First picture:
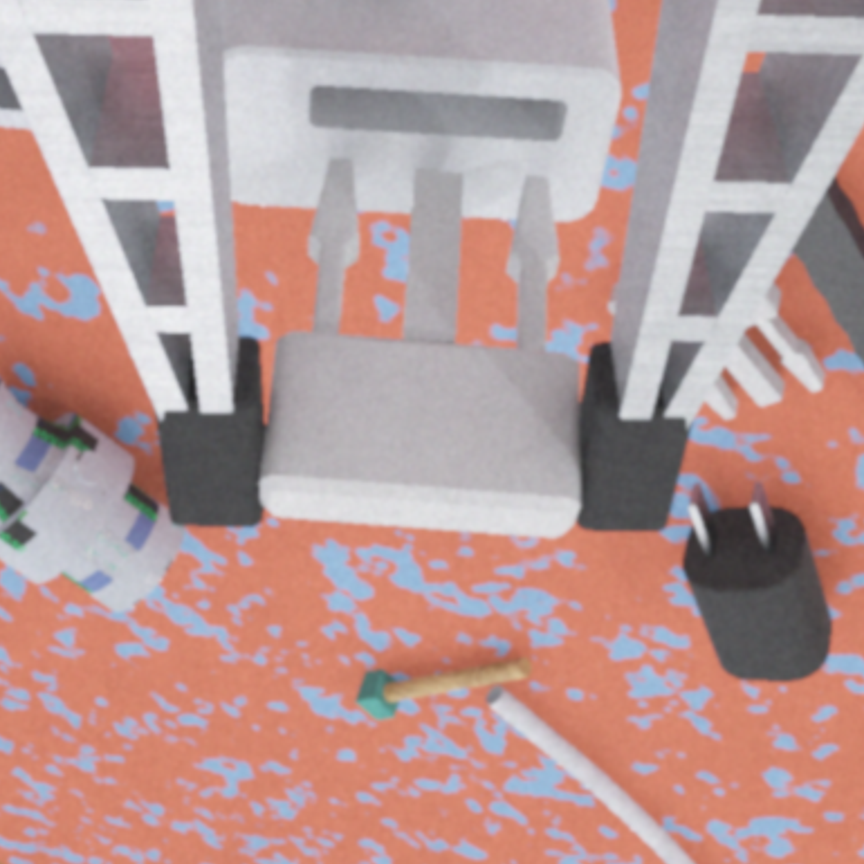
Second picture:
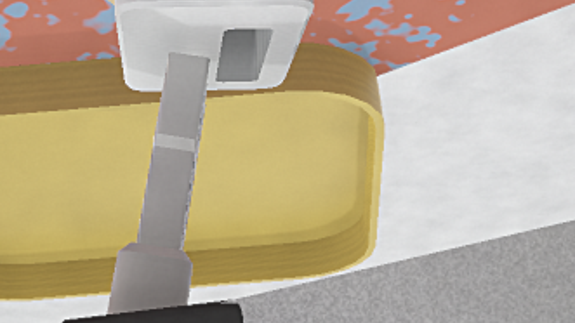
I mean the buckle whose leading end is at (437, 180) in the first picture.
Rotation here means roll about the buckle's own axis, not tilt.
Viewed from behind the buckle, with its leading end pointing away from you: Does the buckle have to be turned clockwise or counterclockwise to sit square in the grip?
counterclockwise
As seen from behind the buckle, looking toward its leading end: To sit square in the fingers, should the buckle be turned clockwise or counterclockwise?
counterclockwise
